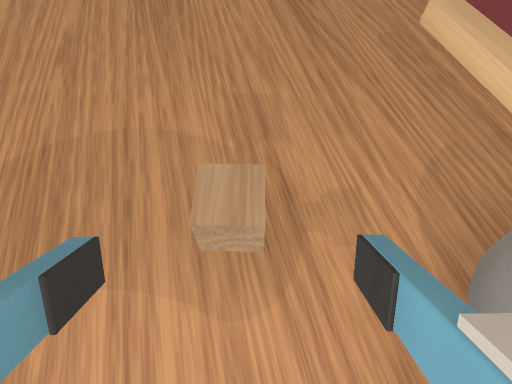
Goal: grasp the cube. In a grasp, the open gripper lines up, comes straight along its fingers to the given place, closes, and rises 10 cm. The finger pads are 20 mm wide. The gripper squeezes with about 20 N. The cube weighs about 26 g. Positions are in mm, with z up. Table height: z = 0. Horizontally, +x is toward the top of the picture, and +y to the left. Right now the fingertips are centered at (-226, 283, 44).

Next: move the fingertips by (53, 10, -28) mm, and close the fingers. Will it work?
Yes.

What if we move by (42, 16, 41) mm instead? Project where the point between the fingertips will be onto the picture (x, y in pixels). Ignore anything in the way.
(180, 105)

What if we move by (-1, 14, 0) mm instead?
(195, 259)
